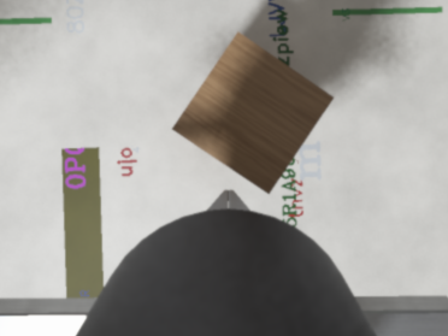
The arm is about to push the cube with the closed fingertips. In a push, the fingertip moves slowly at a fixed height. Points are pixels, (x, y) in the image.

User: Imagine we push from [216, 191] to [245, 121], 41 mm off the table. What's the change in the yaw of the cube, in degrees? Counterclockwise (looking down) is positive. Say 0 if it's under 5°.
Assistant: 0
